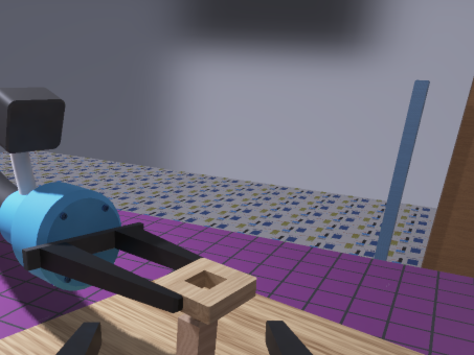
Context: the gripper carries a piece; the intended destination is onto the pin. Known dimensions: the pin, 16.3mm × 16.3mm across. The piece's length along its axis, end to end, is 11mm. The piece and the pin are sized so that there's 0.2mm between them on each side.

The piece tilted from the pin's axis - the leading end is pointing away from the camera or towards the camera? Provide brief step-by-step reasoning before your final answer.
If it were straight, the piece would be seen about 65° from end-on
It's seen about 60° from end-on
Its top leans 65 - 60 = 5° towards the camera, so its leading end points away from the camera
So: away
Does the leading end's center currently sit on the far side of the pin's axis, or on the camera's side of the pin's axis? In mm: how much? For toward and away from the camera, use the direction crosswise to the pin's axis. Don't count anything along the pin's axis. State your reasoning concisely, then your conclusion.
Leading end at [205, 297], pin at [198, 314]
Gap along the axis ≈ 12.7 mm
Pushed straight on, it lands at [204, 317]
Its miss has a component of 2.3 px towards the camera
Scale that way ≈ 0.8 px/mm
Offset = 2.3 / 0.8 = 2.9 mm
So: camera's side, 2.9 mm
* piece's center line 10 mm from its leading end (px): [205, 281]
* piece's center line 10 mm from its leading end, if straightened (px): [207, 280]
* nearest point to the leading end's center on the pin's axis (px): [199, 294]
